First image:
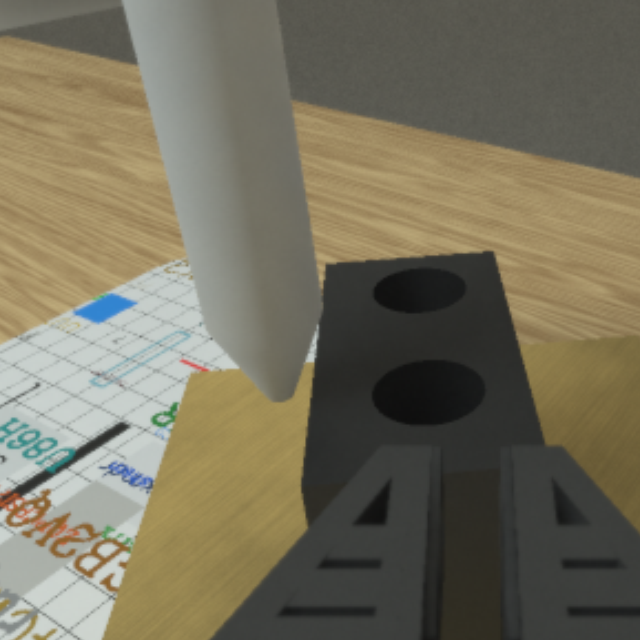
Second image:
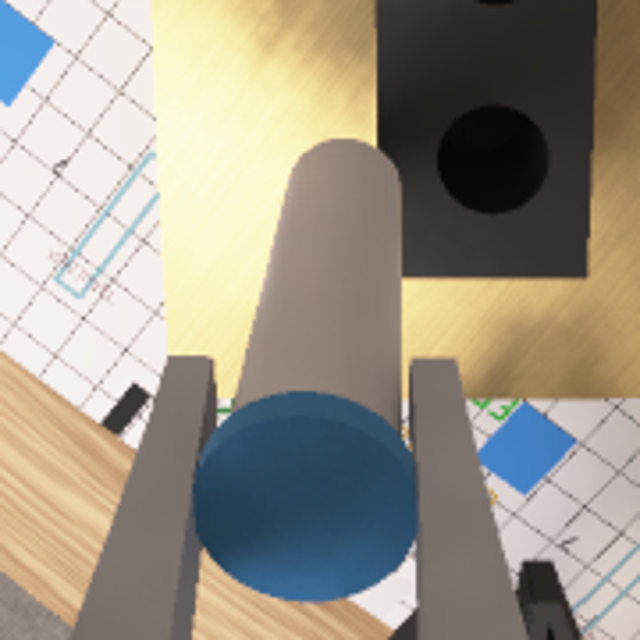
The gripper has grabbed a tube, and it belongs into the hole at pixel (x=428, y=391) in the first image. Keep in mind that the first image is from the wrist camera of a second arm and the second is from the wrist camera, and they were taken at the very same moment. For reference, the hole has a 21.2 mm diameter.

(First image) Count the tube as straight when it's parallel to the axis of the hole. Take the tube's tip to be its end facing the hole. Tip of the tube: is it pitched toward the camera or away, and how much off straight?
Away, 5°
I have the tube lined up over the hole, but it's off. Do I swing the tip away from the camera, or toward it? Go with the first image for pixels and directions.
Toward the camera.
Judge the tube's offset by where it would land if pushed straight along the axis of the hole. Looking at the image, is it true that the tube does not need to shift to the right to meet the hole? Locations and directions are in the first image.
No
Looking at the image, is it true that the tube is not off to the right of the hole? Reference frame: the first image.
Yes
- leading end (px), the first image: (280, 393)
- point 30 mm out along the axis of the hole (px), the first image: (417, 245)
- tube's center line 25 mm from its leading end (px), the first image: (257, 279)
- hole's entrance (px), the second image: (493, 160)
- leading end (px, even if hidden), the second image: (348, 158)
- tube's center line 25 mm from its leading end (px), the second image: (342, 207)
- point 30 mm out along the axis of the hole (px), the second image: (505, 203)
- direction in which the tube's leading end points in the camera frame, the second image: [0.04, -0.34, 0.94]
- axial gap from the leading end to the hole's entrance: 1.8 mm
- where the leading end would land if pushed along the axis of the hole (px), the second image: (349, 156)
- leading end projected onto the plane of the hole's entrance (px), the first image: (282, 401)
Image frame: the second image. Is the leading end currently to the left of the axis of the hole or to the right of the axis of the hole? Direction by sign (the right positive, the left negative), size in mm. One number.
-27.2
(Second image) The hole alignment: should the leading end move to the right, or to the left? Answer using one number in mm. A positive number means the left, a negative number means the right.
-27.2
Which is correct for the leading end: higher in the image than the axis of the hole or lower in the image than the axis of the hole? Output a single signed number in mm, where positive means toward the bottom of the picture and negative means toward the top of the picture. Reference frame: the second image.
-0.5
